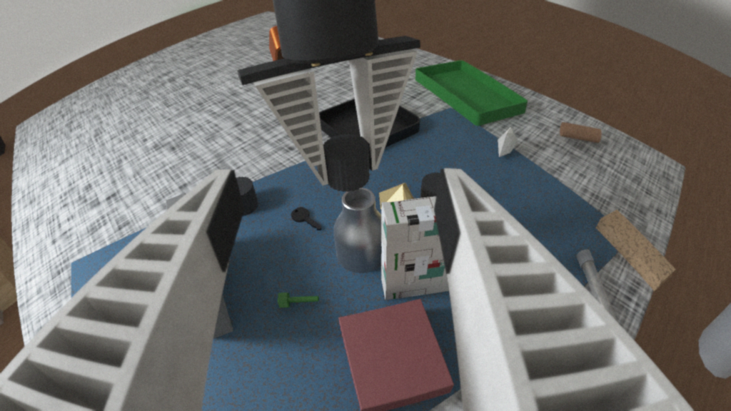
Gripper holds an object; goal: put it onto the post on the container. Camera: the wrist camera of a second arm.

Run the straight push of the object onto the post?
No. Move the object 7 mm right and 2 mm to the far side. Then push it straight on.
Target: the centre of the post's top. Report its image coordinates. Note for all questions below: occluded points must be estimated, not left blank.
(358,198)
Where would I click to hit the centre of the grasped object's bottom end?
(347,177)
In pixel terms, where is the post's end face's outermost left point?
(342,199)
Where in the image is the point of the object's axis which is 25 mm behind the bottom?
(345,150)
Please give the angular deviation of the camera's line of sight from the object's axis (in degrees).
51°
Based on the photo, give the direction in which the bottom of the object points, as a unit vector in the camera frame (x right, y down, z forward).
[0.04, 0.72, 0.69]
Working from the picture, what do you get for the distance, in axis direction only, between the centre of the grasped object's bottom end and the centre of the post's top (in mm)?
24 mm
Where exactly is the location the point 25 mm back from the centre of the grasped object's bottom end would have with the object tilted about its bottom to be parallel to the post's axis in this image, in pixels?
(345,150)
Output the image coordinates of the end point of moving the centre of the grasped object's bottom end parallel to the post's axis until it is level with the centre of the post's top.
(349,200)
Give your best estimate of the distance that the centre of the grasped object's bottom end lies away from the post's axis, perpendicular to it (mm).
8 mm
